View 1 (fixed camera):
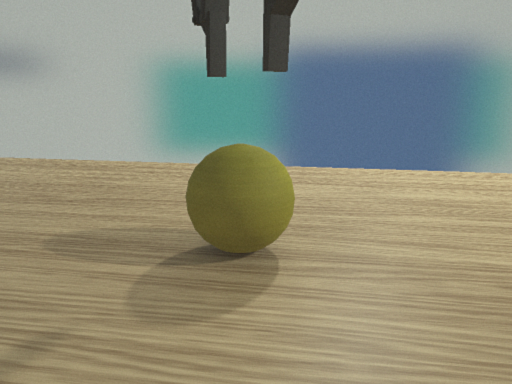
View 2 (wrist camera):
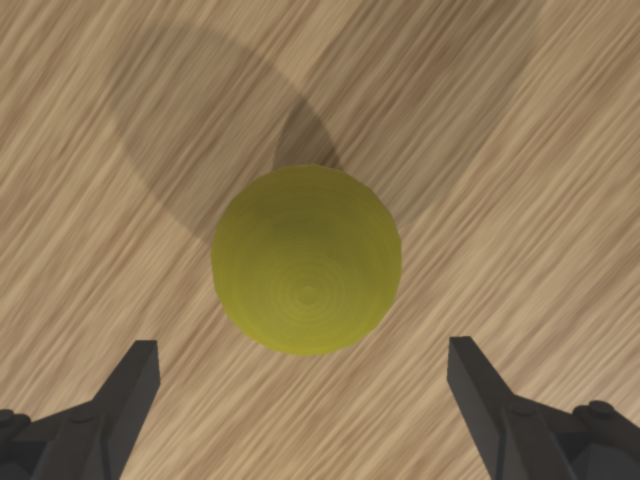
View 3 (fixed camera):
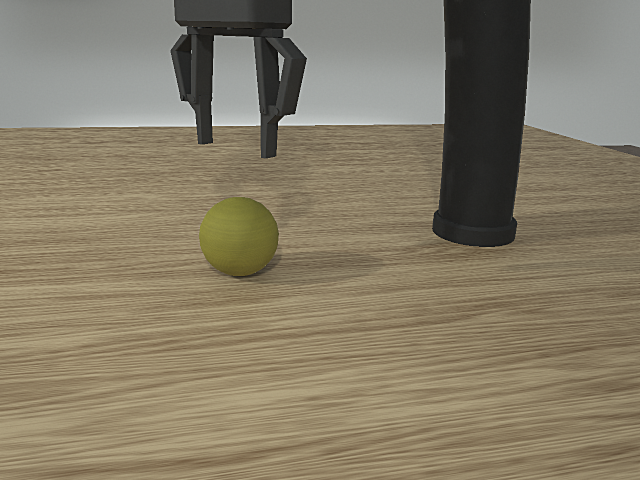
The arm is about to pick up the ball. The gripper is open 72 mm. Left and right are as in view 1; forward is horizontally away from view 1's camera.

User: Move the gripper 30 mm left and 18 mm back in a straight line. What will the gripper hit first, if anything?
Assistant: Nothing
